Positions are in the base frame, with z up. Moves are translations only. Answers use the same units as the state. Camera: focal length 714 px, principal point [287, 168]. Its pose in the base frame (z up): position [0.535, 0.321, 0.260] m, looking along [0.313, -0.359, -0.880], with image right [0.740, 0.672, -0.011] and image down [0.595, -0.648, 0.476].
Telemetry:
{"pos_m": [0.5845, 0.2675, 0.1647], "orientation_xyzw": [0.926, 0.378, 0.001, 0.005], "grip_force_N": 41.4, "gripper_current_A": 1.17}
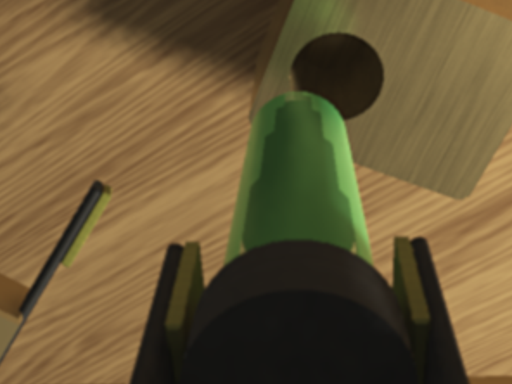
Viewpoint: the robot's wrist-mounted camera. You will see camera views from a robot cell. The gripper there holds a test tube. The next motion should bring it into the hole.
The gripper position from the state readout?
[0.5845, 0.2675, 0.1647]
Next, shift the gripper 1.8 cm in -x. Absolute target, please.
[0.5665, 0.2675, 0.1647]
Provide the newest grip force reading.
41.4 N
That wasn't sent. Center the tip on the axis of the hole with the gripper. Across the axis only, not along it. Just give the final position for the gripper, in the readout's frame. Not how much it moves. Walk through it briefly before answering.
Now at [0.5845, 0.2675, 0.1647]
Move by [0.0059, 0.0114, 0.0000]
x: 0.5845 + 0.0059 = 0.5904
y: 0.2675 + 0.0114 = 0.2789
z: 0.1647 + 0.0000 = 0.1647
Final answer: [0.5904, 0.2789, 0.1647]
